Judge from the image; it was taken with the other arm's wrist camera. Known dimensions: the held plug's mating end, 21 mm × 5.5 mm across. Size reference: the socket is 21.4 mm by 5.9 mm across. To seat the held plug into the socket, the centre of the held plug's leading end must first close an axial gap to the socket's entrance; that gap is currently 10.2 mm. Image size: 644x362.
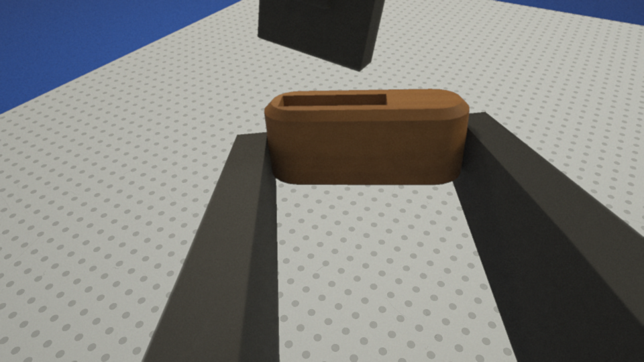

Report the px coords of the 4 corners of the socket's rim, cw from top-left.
(282,95), (386,93), (387,105), (277,106)

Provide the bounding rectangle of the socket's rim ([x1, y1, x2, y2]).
[277, 93, 387, 106]

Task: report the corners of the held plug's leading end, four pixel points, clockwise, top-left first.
(257,38), (272,31), (371,63), (359,73)

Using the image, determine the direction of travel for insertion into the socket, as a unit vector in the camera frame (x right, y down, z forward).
[0.05, 0.84, 0.55]

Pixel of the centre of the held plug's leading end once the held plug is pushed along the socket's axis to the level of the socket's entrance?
(316,103)

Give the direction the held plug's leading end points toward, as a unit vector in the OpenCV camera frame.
[-0.15, 0.77, 0.63]

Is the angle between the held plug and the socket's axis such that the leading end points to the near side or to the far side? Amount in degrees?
6° to the far side

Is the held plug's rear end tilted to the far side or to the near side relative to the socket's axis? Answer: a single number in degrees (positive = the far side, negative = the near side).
-6

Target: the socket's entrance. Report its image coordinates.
(333,100)

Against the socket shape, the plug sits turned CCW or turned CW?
CW

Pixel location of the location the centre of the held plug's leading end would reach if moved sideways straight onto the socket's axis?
(330,48)

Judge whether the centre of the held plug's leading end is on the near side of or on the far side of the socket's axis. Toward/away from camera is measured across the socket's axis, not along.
near side

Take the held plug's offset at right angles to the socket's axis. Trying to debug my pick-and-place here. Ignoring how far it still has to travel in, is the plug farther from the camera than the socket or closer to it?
Closer
